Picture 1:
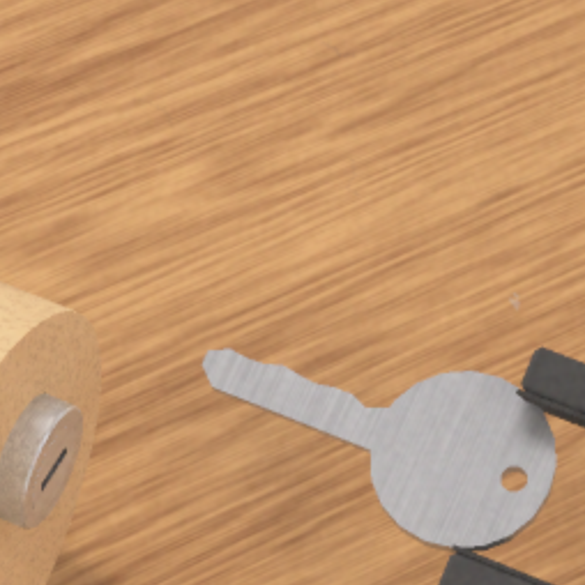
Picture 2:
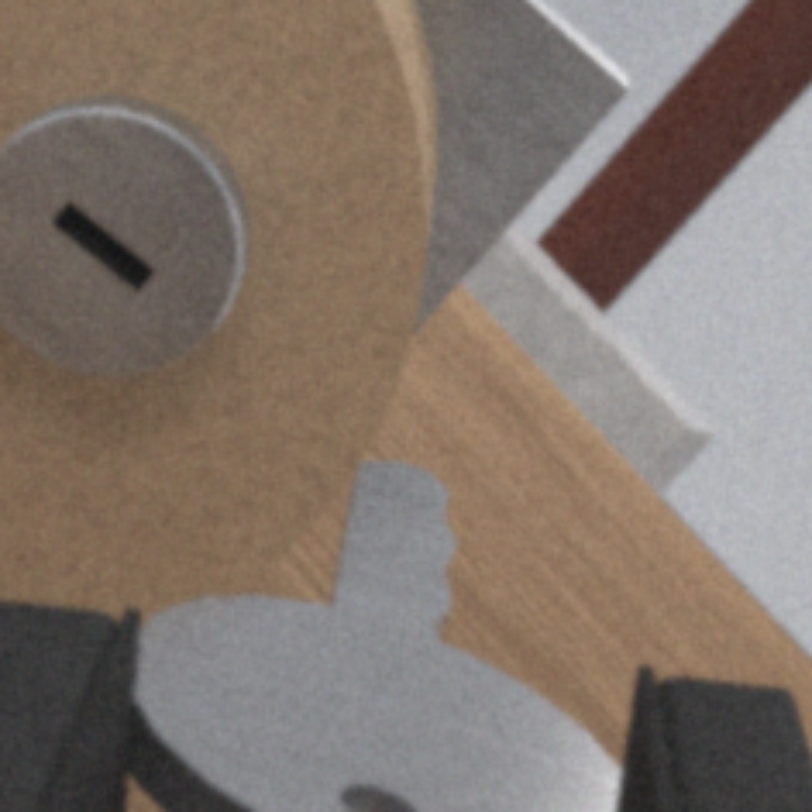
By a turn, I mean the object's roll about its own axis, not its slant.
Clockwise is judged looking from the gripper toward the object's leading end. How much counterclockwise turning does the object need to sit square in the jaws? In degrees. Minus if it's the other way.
14
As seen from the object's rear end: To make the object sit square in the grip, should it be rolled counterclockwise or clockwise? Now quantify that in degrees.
counterclockwise, 14°
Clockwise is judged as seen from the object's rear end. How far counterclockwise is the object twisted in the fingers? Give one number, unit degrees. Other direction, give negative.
-14
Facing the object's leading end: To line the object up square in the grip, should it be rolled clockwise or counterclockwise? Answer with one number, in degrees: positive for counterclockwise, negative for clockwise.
-14
